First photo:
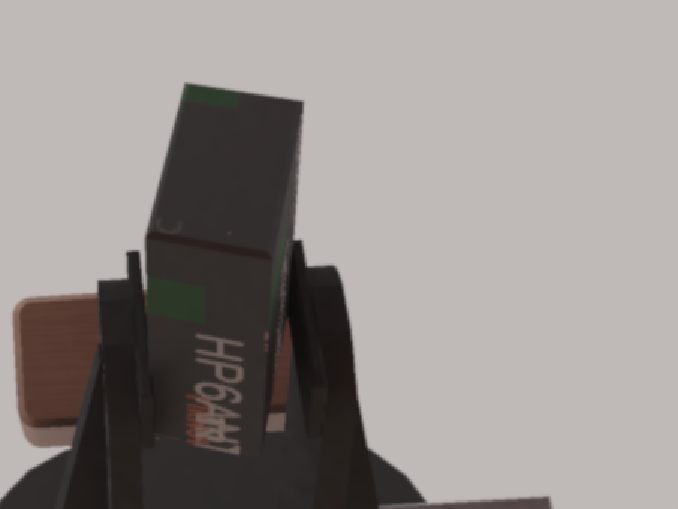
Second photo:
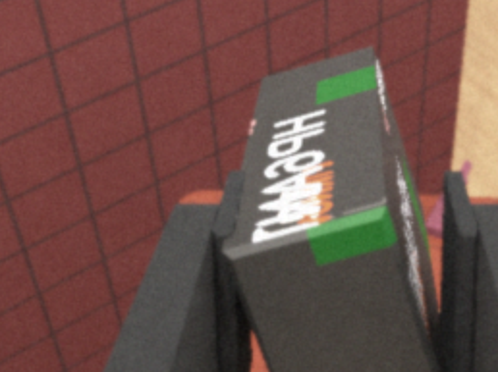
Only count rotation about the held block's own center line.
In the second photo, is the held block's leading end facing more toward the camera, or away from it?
away

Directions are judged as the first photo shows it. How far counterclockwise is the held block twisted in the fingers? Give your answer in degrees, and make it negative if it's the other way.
-17

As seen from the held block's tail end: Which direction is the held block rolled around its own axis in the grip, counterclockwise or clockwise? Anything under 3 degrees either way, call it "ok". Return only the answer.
counterclockwise
